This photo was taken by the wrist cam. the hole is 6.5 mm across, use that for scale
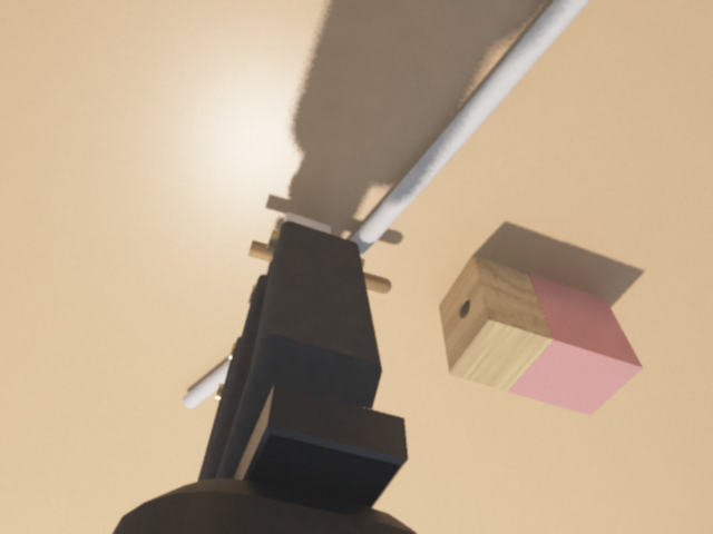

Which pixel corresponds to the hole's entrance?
(464, 308)

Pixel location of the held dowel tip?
(391, 287)

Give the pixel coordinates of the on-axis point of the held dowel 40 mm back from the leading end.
(256, 249)

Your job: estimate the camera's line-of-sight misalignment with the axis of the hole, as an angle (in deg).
65.5°

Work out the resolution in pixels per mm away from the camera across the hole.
1.4

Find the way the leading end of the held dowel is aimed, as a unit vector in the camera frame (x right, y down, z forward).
[0.95, 0.27, 0.17]

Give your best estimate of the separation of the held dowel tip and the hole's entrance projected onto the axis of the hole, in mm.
24 mm

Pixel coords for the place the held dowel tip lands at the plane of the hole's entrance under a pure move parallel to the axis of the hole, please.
(463, 310)

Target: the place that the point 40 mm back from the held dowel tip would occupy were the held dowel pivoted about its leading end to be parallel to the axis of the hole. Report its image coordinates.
(258, 246)

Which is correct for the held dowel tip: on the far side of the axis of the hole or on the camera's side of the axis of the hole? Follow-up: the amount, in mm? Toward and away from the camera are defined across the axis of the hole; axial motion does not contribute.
Far side, 1 mm

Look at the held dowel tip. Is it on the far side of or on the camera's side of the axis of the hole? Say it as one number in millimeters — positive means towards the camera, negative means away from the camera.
-1

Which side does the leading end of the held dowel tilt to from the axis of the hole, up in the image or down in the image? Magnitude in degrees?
Up, 1.5°

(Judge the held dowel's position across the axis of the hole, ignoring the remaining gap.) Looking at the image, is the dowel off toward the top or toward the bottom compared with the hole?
It's off toward the bottom of the image.

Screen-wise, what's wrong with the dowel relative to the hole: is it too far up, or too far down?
It's too far down on the screen.

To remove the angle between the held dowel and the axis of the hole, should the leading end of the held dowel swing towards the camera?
No

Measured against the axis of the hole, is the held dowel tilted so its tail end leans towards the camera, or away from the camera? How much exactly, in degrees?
Away, 2.1°
